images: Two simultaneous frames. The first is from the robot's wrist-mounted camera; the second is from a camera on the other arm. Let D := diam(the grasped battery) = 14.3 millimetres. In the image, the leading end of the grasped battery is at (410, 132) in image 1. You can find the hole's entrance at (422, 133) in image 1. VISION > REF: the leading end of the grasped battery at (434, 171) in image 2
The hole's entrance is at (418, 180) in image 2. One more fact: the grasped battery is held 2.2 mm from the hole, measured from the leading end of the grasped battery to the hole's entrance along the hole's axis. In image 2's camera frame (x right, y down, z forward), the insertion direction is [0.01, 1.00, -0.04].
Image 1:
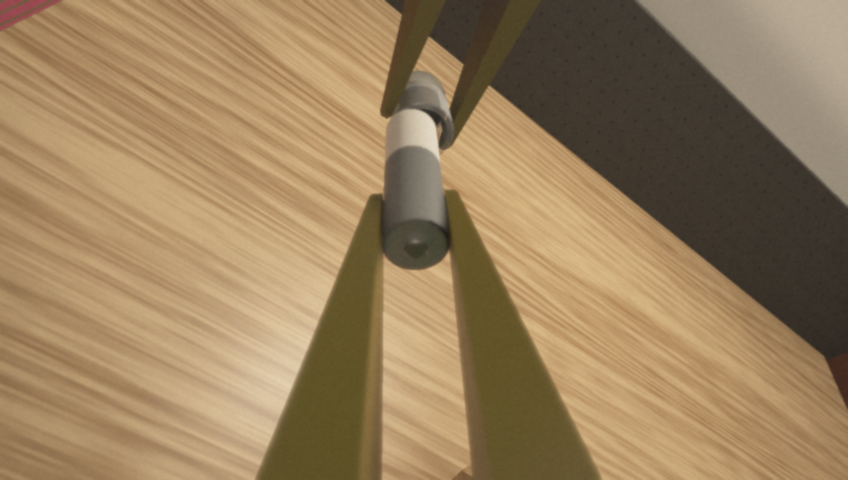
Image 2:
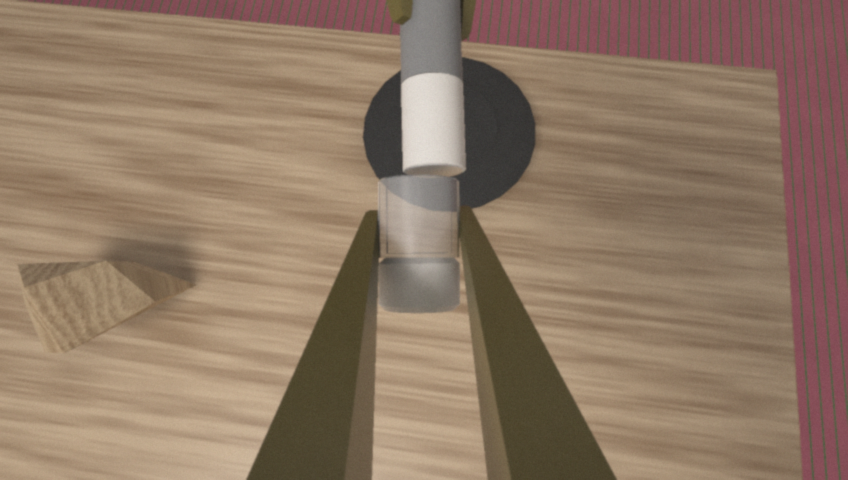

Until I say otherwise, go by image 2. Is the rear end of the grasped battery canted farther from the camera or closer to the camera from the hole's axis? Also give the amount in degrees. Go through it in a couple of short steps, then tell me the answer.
Tip at (434, 171)
30 mm back along its center line: (430, 45)
If it were straight, that would be at (433, 42)
The difference has a component of 3.2 px farther from the camera
At about 1.82 px/mm, that's 3.2 / 1.82 = 1.8 mm
Its rear end leans asin(1.8 / 30) = 3° that way, so its tip points closer to the camera
Answer: 3° farther
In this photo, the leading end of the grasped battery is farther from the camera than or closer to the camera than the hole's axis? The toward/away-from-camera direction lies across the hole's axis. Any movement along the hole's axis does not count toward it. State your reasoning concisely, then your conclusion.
Image 2: tip at (434, 171), hole at (418, 180)
Image 1: tip at (410, 132), hole at (422, 133)
Let g be the gap along the axis, d the offset away from image 2's camera, and s the offset to the right in image 2
s ≈ 3.6 mm
In image 2 it looks 2.1 mm out along the axis: 0.99 g - 0.15 d = 2.1
In image 1 it looks -0.8 mm out along the axis: 0.42 g + 0.69 d - 0.59 s = -0.8
Solving: g = 2.2 mm, d = 0.6 mm
Answer: Farther
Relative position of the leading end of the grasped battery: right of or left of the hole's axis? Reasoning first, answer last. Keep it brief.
Tip at (434, 171), hole at (418, 180)
Gap along the axis ≈ 2.2 mm
Pushed straight in, it lands at (434, 181)
Its miss has a component of 15.9 px right
Scale that way ≈ 4.4 px/mm
Offset = 15.9 / 4.4 = 3.6 mm
Answer: Right
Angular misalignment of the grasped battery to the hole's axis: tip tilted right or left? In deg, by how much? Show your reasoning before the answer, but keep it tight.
Tip at (434, 171)
30 mm back along its center line: (430, 45)
If it were straight, that would be at (433, 42)
The difference has a component of 2.6 px left
At about 4.31 px/mm, that's 2.6 / 4.31 = 0.6 mm
Its rear end leans asin(0.6 / 30) = 1° that way, so its tip points right
Answer: 1° right
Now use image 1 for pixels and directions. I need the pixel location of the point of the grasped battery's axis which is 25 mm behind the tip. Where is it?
(413, 180)
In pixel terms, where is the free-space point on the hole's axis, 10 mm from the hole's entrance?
(424, 148)
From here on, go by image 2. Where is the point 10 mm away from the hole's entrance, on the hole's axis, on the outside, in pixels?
(418, 137)
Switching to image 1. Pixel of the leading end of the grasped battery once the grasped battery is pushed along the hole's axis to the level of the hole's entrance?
(410, 128)
